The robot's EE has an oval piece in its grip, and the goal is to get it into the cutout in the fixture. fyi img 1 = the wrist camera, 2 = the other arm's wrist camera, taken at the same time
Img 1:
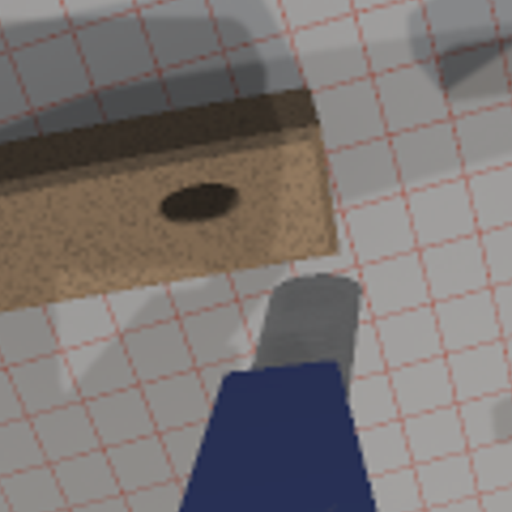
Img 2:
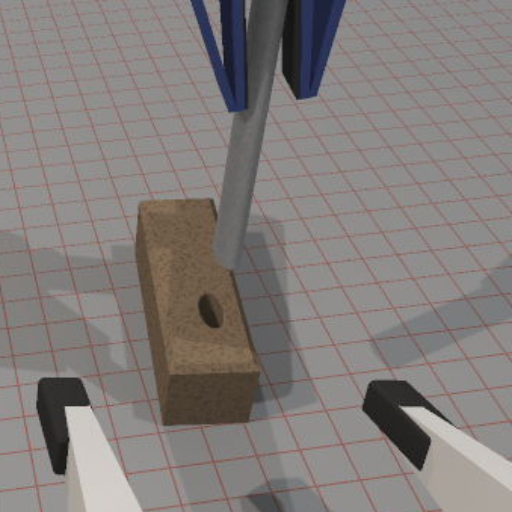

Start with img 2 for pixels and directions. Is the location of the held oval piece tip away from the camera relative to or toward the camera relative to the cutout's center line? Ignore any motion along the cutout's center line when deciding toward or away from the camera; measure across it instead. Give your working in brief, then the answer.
Img 2: tip at (225, 258), cutout at (211, 310)
Img 1: tip at (316, 290), cutout at (200, 203)
Let g be the gap along the axis, d the offset away from img 2's camera, and s the offset to the right in img 2
s ≈ 1.2 mm
In img 2 it looks 12.0 mm out along the axis: 0.73 g + 0.68 d = 12.0
In img 1 it looks 15.7 mm across the axis (right is positive): -0.99 d + 0.12 s = 15.7
Solving: g = 31.1 mm, d = -15.7 mm
Answer: toward

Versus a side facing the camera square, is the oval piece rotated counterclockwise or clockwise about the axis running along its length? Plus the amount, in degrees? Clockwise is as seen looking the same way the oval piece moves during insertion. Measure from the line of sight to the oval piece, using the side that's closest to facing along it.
16° counterclockwise

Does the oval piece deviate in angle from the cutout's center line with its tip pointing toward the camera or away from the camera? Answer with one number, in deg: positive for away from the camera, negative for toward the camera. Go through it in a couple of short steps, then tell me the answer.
If it were straight, the oval piece would be seen about 50° from end-on
It's seen about 60° from end-on
Its rear end leans 60 - 50 = 10° away from the camera, so its tip points toward the camera
Answer: -10

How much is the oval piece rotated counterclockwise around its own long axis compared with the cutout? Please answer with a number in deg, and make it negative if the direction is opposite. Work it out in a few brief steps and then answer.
Across its tip, its midline runs from (216, 258) to (235, 258)
Matched to the cutout, that would run from (216, 258) to (235, 258)
So it's rolled about 0°
Answer: 0

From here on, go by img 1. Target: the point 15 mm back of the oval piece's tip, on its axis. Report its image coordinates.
(306, 341)

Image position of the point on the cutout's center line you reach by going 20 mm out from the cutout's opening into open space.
(201, 255)

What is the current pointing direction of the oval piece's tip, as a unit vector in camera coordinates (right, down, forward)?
[0.15, -0.52, 0.84]

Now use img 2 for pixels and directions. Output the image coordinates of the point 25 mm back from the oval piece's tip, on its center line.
(243, 154)

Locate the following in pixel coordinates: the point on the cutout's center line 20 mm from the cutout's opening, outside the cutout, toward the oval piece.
(221, 251)

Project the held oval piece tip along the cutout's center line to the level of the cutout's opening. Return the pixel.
(209, 352)

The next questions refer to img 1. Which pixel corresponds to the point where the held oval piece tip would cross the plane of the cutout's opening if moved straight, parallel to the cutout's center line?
(299, 205)
